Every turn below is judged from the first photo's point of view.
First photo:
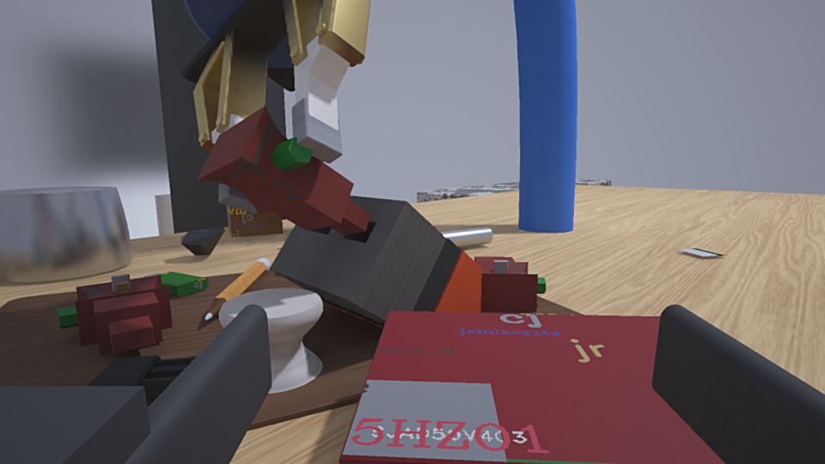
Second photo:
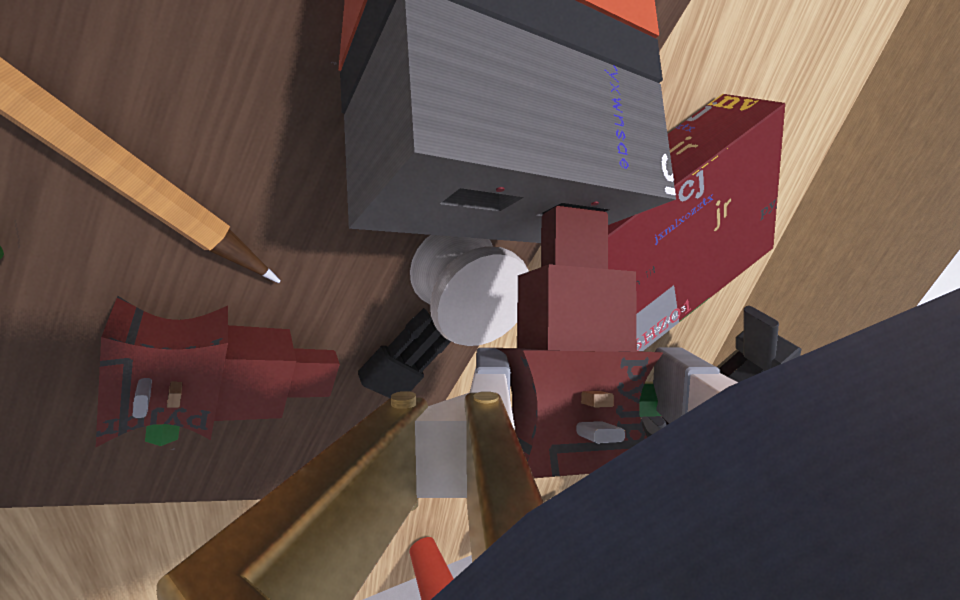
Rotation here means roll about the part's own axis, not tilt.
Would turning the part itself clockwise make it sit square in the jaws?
no
